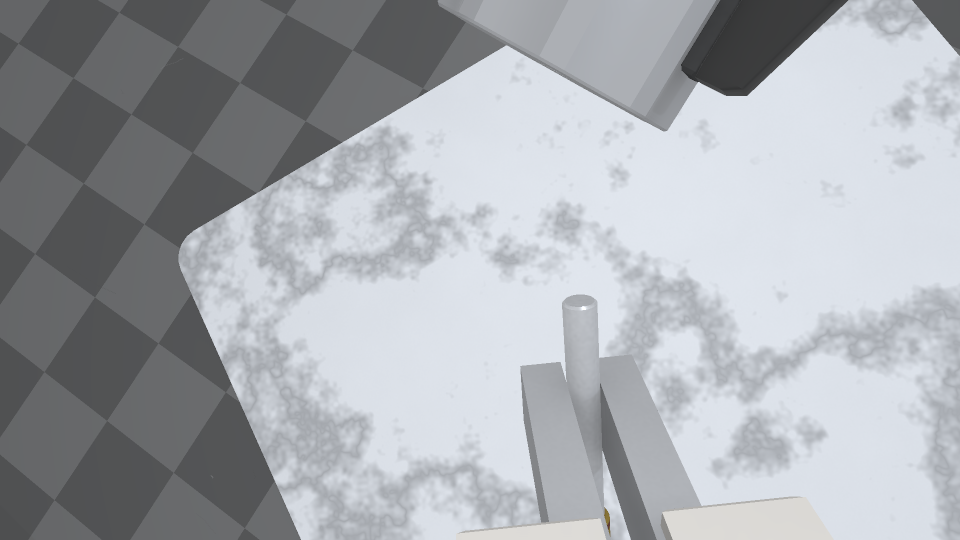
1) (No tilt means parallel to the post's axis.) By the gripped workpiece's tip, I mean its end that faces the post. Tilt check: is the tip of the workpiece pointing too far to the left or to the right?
left
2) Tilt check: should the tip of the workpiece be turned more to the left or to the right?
right
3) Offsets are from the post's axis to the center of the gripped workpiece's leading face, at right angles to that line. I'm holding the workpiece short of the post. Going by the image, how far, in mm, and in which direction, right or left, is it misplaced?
2 mm, left
